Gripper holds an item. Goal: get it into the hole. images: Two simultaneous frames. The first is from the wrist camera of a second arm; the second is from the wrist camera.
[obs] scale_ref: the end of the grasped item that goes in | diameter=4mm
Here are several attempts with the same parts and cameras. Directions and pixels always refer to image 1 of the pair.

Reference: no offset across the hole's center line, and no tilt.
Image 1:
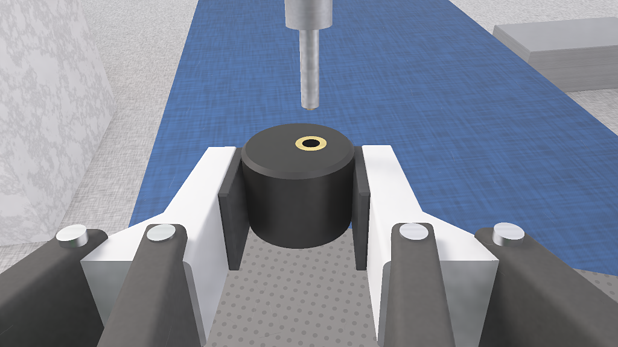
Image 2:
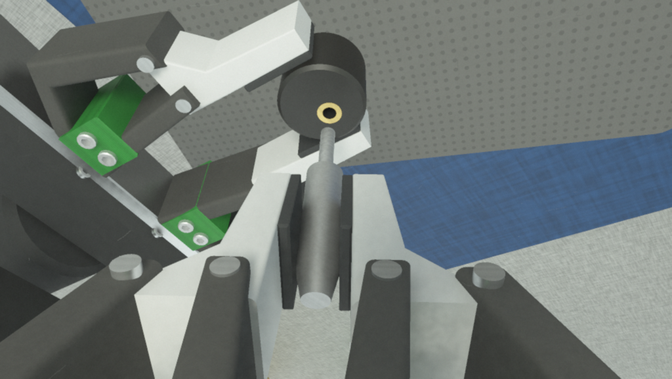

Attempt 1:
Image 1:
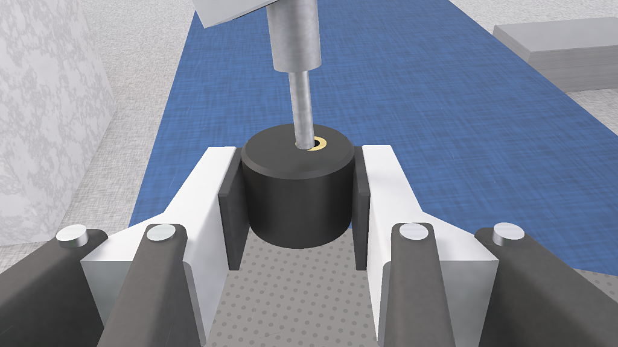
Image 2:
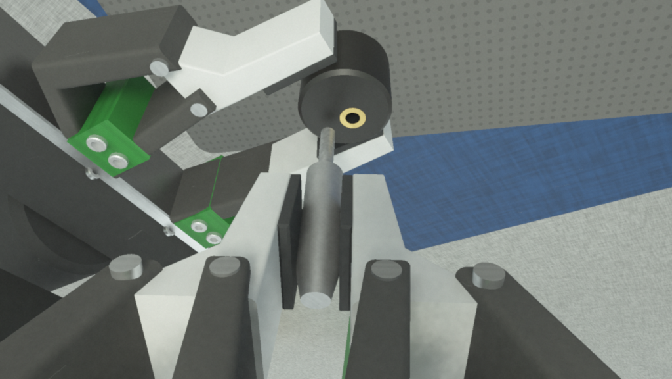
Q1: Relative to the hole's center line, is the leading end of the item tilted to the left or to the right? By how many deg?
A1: 3.9° right
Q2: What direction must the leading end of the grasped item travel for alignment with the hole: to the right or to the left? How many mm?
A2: 1 mm right
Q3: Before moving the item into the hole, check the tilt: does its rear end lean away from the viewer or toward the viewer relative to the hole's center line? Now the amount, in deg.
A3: 2.4° away
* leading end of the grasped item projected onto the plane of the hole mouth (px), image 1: [306, 158]
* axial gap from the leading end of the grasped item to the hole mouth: 3 mm

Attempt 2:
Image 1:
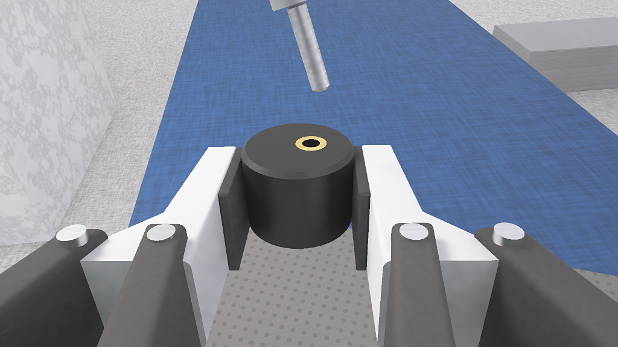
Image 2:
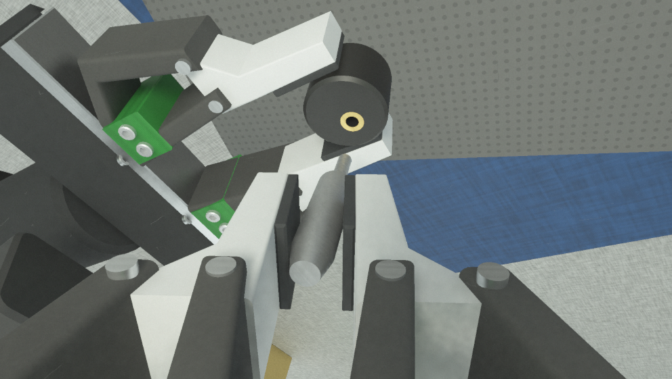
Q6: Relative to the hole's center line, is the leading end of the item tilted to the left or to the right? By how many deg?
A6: 16.5° right
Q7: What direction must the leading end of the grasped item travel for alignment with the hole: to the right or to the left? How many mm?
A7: 3 mm left
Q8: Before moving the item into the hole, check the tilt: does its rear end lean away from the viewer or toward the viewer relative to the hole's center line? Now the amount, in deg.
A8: 8.3° away
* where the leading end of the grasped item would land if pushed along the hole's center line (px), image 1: [321, 147]
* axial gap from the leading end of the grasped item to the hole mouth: 14 mm

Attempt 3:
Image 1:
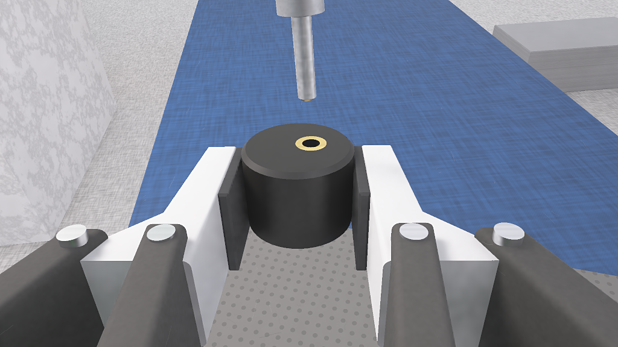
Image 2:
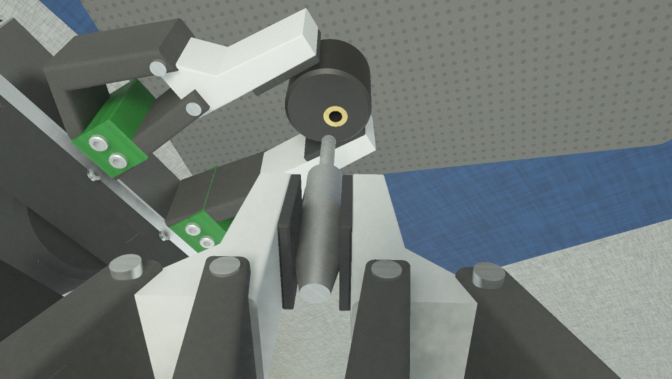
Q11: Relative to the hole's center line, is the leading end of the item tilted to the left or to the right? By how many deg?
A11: 3.0° right
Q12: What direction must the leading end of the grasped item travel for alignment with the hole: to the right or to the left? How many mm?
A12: 1 mm right
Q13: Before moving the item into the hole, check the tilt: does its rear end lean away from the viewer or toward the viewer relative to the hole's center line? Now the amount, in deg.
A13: 1.7° away
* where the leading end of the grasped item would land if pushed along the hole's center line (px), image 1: [308, 146]
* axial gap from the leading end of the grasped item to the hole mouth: 12 mm

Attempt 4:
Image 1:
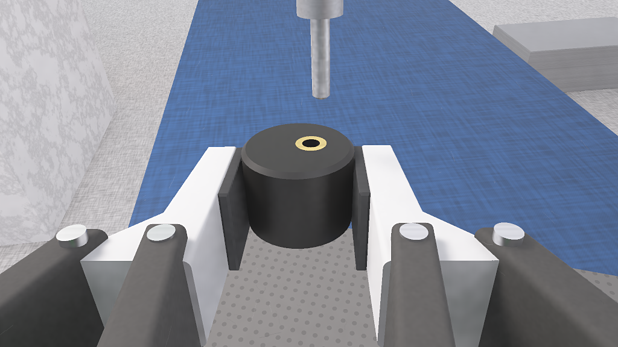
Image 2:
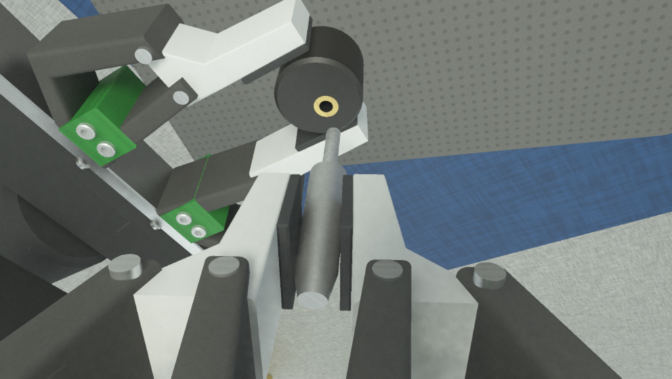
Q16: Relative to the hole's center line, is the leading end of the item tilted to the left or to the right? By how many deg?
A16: 0.6° right
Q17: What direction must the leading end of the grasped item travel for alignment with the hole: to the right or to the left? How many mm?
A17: 2 mm left
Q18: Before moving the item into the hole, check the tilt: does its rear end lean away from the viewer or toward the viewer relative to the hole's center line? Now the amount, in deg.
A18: 1.1° toward
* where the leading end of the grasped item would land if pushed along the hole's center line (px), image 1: [321, 139]
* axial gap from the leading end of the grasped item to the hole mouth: 11 mm

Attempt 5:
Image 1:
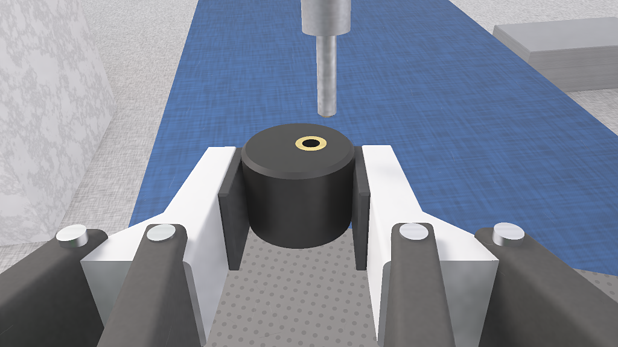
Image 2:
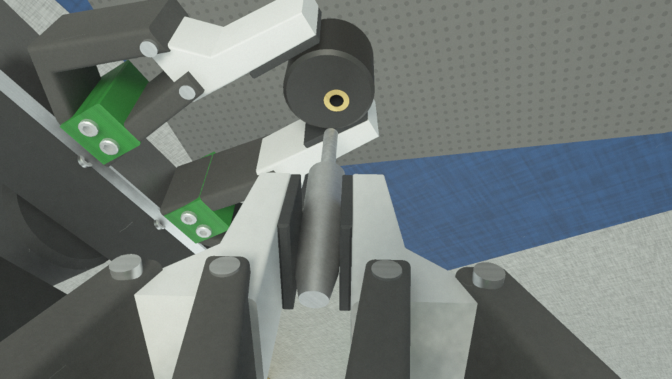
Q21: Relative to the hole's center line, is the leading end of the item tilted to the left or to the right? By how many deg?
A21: 0.8° right
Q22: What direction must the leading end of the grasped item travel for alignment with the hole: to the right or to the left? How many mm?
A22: 4 mm left
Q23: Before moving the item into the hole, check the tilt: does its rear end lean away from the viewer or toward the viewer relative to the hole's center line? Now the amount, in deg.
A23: 0.5° toward
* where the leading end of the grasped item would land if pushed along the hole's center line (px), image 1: [326, 150]
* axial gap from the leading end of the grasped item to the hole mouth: 9 mm
